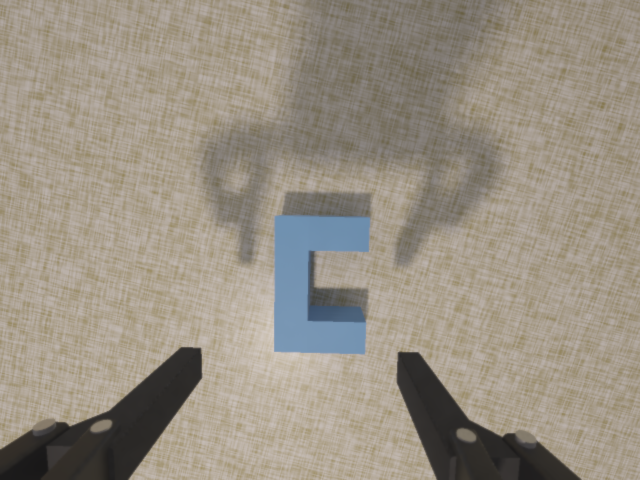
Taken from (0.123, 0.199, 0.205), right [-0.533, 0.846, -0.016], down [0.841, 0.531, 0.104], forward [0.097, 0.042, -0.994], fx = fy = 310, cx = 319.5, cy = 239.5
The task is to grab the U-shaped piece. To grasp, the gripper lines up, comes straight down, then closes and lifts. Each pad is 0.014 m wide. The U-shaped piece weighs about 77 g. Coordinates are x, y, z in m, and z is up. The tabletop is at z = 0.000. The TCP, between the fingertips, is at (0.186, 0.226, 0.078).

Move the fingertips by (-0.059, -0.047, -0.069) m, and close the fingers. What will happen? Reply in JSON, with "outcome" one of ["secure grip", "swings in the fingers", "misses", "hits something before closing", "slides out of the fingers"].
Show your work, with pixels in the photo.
Open fingertips: (227, 194) and (361, 196)
Their height above the table: 0.010 m
Way in: clear.
Between the pads: nothing. They close 0.005 m to the side of it.
Answer: {"outcome": "misses"}

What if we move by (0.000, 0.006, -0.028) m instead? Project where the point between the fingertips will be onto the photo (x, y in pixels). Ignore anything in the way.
(314, 344)

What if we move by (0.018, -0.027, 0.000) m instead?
(224, 366)
